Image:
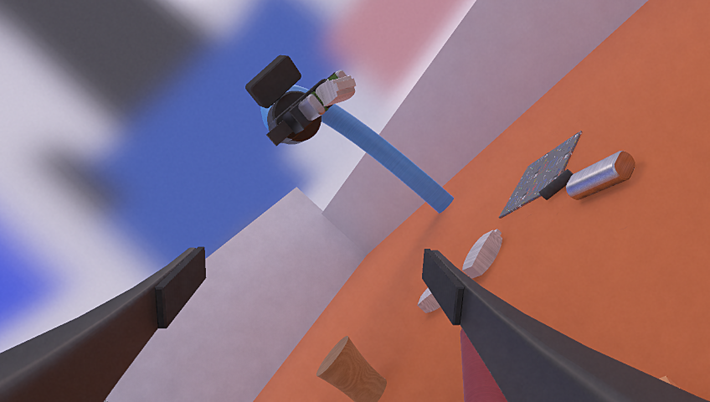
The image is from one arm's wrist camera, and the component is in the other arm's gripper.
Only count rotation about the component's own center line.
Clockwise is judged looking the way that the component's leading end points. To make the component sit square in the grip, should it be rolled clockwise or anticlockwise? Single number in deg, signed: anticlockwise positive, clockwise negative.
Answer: -23
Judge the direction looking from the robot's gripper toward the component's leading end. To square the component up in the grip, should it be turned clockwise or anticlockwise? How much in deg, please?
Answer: 23° clockwise
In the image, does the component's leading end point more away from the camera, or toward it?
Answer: Toward
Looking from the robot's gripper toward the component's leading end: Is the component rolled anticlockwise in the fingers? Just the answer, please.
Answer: Yes
